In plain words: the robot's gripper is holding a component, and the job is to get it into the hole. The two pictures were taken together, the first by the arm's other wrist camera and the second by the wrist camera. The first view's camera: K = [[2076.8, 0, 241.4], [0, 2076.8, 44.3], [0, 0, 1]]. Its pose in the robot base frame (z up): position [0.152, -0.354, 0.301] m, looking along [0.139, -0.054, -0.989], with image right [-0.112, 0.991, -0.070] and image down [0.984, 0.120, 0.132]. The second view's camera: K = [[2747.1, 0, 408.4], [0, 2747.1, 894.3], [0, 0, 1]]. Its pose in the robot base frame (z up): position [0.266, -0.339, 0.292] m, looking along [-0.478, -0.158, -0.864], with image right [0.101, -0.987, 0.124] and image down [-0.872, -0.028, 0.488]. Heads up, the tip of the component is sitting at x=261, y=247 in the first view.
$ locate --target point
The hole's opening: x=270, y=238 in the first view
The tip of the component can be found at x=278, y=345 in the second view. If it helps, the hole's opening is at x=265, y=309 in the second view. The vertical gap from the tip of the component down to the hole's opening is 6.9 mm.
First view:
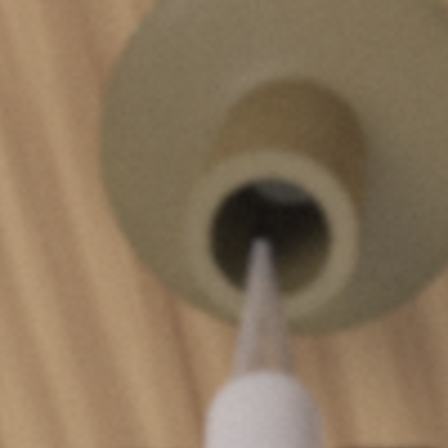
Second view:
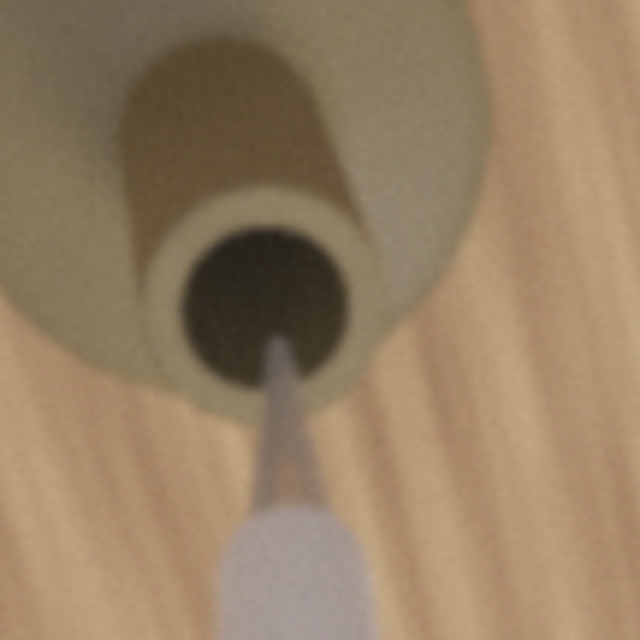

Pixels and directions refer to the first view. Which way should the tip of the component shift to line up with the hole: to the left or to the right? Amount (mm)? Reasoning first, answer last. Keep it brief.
Tip at x=261, y=247, hole at x=270, y=238
Gap along the axis ≈ 6.9 mm
Pushed straight in, it lands at x=265, y=232
Its miss has a component of 4.2 px to the left
Scale that way ≈ 9.39 px/mm
Offset = 4.2 / 9.39 = 0.4 mm
So: 0.4 mm right
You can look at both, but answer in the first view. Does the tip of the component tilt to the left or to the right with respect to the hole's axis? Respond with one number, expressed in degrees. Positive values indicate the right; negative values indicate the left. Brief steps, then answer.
Tip at x=261, y=247
50 mm back along its center line: x=264, y=422
If it were straight, that would be at x=223, y=391
The difference has a component of 40.7 px to the right
At about 12.58 px/mm, that's 40.7 / 12.58 = 3.2 mm
Its back end leans asin(3.2 / 50) = 4° that way, so its tip points to the left
So: -4
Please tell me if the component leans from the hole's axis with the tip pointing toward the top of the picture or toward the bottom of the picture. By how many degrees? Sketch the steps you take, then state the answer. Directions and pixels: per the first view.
Tip at x=261, y=247
50 mm back along its center line: x=264, y=422
If it were straight, that would be at x=223, y=391
The difference has a component of 30.0 px toward the bottom of the picture
At about 12.2 px/mm, that's 30.0 / 12.2 = 2.5 mm
Its back end leans asin(2.5 / 50) = 3° that way, so its tip points toward the top of the picture
So: 3 degrees up
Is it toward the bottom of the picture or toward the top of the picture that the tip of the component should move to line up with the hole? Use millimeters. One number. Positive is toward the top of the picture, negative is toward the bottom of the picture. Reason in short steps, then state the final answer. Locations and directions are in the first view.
Tip at x=261, y=247, hole at x=270, y=238
Gap along the axis ≈ 6.9 mm
Pushed straight in, it lands at x=265, y=232
Its miss has a component of 5.8 px toward the top of the picture
Scale that way ≈ 9.2 px/mm
Offset = 5.8 / 9.2 = 0.6 mm
So: -0.6
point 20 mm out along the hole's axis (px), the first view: x=258, y=285
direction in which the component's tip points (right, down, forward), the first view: [0.01, -0.18, 0.98]
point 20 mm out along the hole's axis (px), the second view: x=287, y=395
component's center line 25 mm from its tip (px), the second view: x=285, y=445
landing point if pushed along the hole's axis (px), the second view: x=271, y=317
